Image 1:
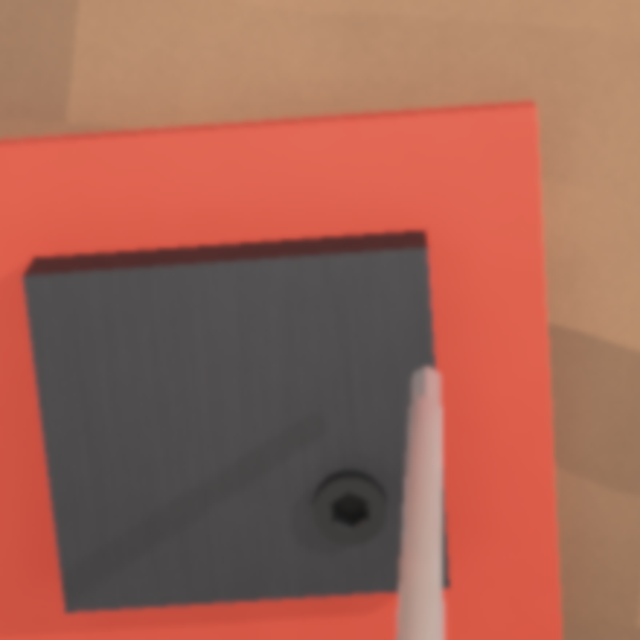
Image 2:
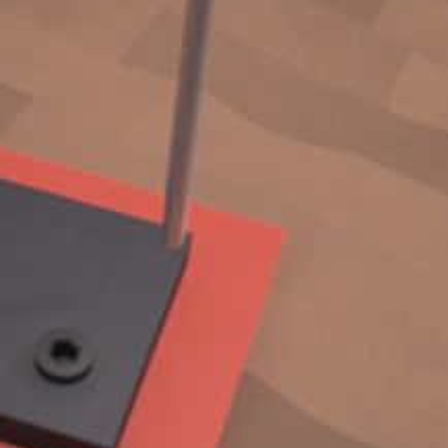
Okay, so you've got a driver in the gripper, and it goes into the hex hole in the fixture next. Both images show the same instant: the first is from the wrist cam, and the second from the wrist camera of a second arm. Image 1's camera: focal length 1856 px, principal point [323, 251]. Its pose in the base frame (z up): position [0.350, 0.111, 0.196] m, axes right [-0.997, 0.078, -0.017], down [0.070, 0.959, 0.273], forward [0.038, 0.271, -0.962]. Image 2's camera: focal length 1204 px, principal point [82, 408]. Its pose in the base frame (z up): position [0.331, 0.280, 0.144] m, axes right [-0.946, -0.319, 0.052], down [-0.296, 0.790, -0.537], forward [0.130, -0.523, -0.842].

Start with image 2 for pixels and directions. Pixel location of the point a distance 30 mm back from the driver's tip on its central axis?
[194, 58]

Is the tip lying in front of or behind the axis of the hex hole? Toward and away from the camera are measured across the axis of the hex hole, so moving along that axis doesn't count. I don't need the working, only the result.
behind

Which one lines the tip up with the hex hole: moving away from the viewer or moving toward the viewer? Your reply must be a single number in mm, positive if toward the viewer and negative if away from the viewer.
15

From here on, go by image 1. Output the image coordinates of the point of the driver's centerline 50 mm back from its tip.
[421, 585]

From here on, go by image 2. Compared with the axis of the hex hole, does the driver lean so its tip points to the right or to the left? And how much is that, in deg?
right, 2 deg

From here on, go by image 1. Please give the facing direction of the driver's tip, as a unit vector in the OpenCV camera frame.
[0.06, -0.24, 0.97]

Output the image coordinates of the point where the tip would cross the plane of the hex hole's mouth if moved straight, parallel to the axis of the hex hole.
[423, 356]

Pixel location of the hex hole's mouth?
[350, 512]

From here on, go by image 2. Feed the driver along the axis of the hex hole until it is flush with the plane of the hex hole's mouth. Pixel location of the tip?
[165, 276]

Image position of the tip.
[171, 241]

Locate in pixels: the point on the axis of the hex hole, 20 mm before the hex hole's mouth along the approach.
[70, 254]

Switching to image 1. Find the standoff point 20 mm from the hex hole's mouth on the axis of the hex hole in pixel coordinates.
[349, 596]

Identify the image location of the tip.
[426, 380]

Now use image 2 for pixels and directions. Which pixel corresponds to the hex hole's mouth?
[64, 351]

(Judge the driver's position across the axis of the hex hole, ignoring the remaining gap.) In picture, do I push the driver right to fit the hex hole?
No

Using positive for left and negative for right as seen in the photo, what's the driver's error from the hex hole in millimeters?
-12 mm

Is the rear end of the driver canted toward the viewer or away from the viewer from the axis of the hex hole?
away

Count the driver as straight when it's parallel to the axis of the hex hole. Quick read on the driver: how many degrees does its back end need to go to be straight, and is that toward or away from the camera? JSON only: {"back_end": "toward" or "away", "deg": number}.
{"back_end": "toward", "deg": 3}

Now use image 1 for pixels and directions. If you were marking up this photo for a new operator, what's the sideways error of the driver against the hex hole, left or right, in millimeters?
Right, 8 mm

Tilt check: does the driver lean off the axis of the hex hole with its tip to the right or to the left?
right

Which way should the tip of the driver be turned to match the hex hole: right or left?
Left
